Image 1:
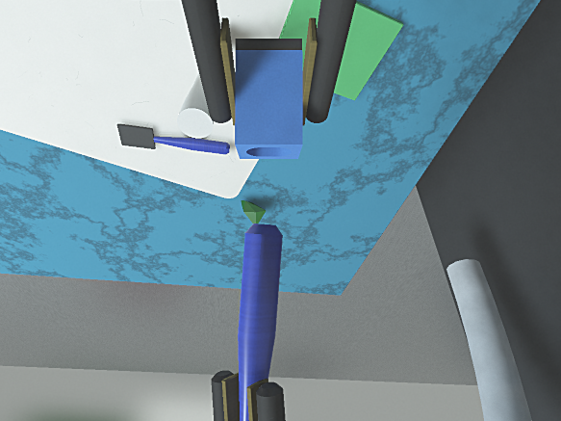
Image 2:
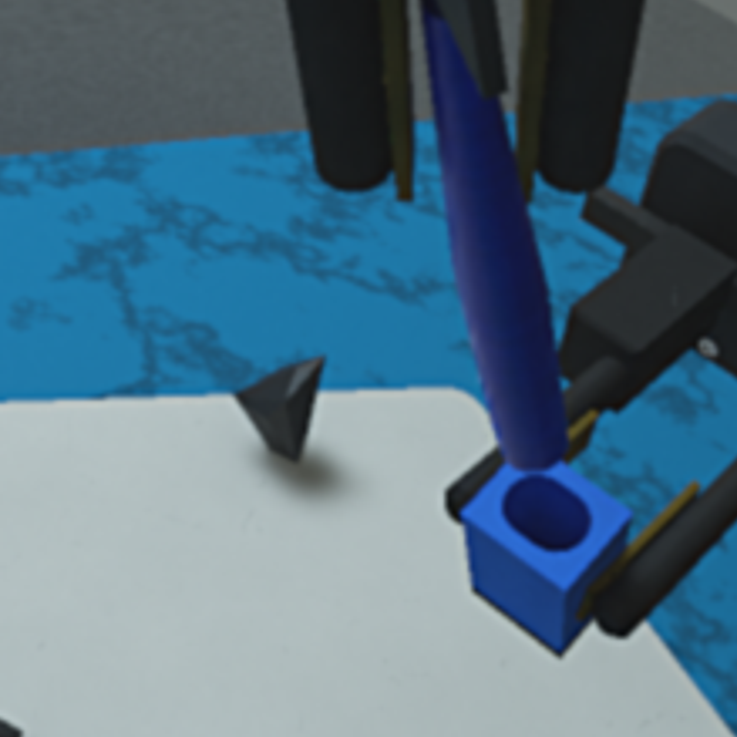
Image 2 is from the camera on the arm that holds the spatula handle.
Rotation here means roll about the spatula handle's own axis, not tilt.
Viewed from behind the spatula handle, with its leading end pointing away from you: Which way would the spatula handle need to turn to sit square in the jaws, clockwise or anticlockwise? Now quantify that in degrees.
19.1° clockwise
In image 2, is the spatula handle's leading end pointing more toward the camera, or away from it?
away
